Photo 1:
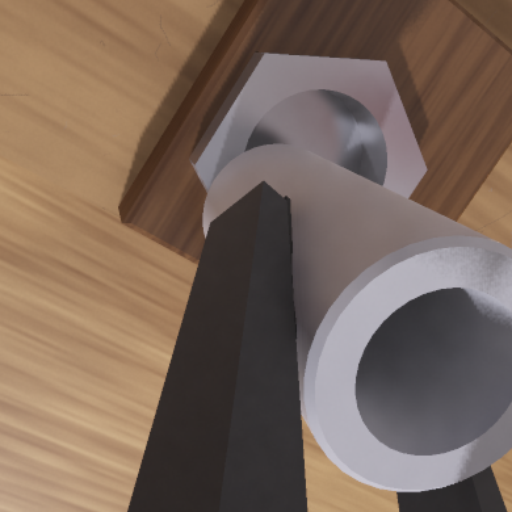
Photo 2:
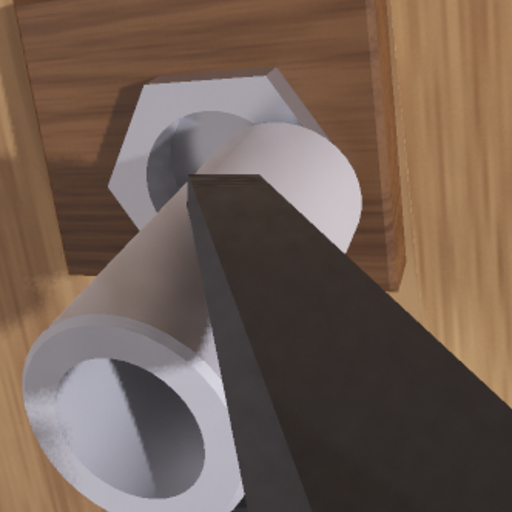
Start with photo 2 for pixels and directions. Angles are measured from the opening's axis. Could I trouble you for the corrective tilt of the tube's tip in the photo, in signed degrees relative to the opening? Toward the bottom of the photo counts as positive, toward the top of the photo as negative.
+2°
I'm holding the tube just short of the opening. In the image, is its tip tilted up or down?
Up
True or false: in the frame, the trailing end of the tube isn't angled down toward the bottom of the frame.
False
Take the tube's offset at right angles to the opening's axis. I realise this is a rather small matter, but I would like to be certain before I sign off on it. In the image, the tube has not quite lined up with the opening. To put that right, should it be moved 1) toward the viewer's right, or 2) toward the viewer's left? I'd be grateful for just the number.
2
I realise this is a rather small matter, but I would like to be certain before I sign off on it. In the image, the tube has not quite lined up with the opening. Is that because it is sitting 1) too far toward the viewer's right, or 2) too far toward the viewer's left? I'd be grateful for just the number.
1
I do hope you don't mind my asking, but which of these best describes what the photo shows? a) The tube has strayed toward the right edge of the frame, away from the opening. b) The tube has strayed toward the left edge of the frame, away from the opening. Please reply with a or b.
a
